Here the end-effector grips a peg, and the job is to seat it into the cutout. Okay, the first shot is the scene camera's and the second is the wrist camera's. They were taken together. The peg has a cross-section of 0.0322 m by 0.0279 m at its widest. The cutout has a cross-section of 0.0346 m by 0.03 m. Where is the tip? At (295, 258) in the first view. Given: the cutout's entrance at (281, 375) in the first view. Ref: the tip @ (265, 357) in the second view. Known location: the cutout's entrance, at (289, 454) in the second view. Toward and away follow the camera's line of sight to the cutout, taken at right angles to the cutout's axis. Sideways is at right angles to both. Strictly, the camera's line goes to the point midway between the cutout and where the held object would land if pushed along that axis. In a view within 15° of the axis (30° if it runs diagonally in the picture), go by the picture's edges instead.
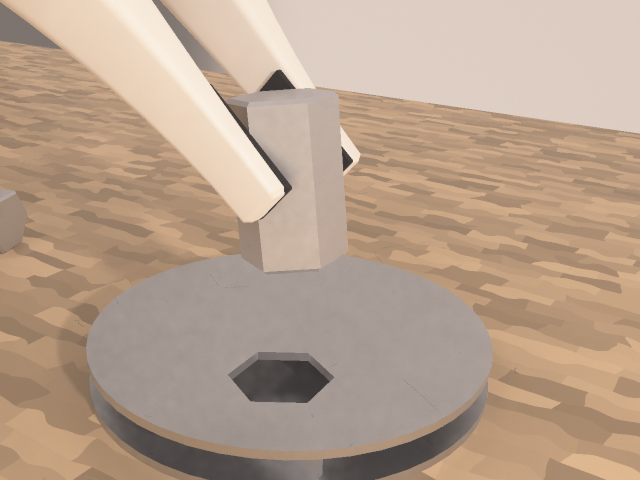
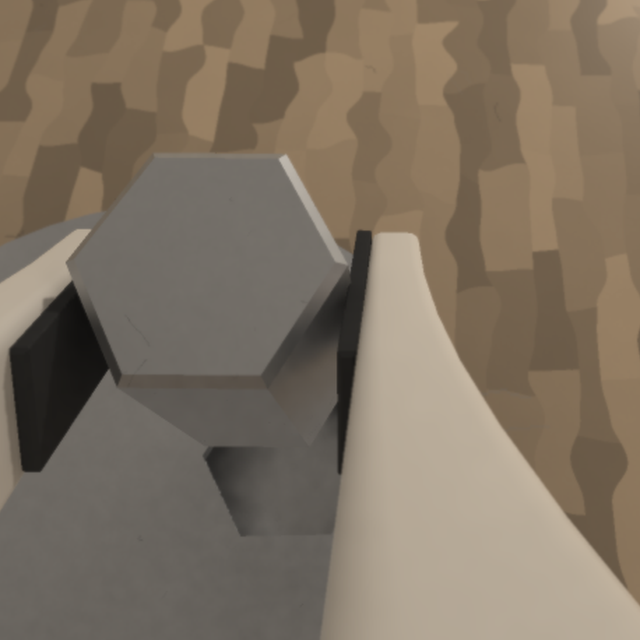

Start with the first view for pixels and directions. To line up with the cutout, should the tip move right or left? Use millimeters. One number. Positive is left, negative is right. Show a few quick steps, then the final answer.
Tip at (295, 258), cutout at (281, 375)
Gap along the axis ≈ 42.5 mm
Pushed straight in, it lands at (292, 380)
Its miss has a component of 11.4 px right
Scale that way ≈ 3.1 px/mm
Offset = 11.4 / 3.1 = 3.7 mm
Final answer: 3.7
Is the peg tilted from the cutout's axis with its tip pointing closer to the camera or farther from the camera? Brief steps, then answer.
If it were straight, the peg would be seen about 67° from end-on
It's seen about 71° from end-on
Its tail end leans 71 - 67 = 4° farther from the camera, so its tip points closer to the camera
Final answer: closer
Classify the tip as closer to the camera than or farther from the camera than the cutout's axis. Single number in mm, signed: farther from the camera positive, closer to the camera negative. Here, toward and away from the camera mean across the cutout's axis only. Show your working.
The first view: tip at (295, 258), cutout at (281, 375)
The second view: tip at (265, 357), cutout at (289, 454)
Let g be the gap along the axis, d the offset away from the first view's camera, and s the offset to the right in the first view
s ≈ 3.7 mm
In the first view it looks 34.8 mm out along the axis: 0.85 g + 0.53 d = 34.8
In the second view it looks 2.0 mm across the axis (right is positive): -0.99 d - 0.13 s = 2.0
Solving: g = 42.5 mm, d = -2.5 mm
Final answer: -2.5
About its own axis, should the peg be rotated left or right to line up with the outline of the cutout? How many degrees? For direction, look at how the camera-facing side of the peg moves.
right, 2 degrees
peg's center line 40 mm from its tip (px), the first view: (283, 125)
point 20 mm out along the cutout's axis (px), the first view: (282, 321)
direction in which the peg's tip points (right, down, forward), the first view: [0.07, 0.95, 0.30]
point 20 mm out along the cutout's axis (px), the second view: (278, 425)
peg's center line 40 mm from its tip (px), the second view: (219, 283)
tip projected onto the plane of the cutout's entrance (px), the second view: (291, 431)
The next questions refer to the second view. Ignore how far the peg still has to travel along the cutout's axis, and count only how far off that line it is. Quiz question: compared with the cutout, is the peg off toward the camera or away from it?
Away from it
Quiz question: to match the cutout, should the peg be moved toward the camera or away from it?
Toward it
